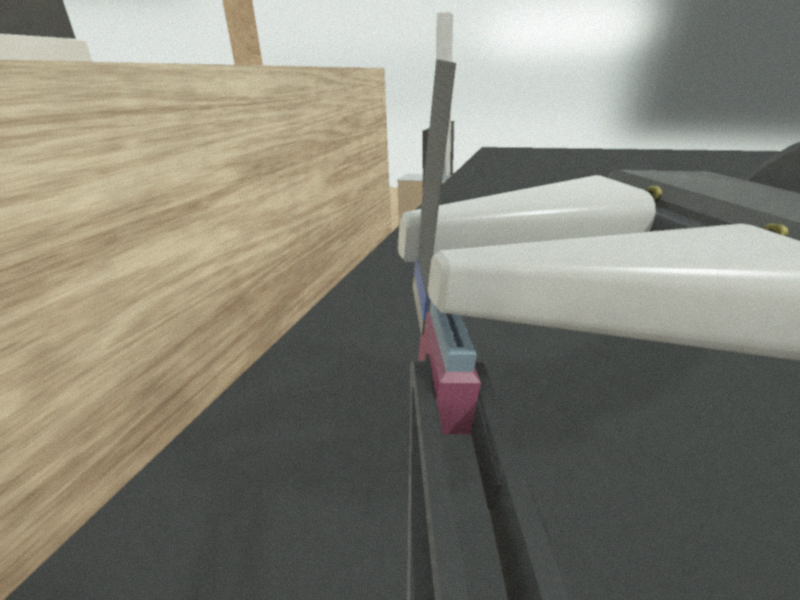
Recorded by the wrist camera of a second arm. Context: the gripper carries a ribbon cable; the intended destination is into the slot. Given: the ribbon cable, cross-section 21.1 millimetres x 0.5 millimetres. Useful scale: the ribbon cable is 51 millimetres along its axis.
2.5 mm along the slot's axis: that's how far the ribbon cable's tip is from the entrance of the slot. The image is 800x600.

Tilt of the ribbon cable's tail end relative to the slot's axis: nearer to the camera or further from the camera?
nearer
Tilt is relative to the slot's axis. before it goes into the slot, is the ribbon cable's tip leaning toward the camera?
no
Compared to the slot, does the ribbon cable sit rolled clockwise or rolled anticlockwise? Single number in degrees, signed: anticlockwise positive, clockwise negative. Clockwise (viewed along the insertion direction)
0
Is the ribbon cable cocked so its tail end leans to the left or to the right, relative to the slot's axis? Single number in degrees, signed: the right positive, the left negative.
1
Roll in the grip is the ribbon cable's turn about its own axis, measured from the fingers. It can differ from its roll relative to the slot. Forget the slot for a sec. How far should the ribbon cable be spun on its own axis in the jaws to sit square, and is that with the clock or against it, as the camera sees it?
11 degrees against the clock
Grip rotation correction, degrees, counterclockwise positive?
+11°
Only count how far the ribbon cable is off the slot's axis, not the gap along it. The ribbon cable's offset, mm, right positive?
-8 mm
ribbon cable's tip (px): (417, 309)
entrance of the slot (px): (451, 320)
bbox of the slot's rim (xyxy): [441, 299, 464, 346]
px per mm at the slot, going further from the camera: 2.1
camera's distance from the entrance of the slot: 10.1 cm
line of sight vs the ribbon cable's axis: 58 deg
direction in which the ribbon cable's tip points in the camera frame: [-0.07, 0.85, 0.51]
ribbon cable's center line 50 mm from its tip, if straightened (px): (441, 69)
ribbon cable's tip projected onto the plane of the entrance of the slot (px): (416, 318)
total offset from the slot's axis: 8 mm
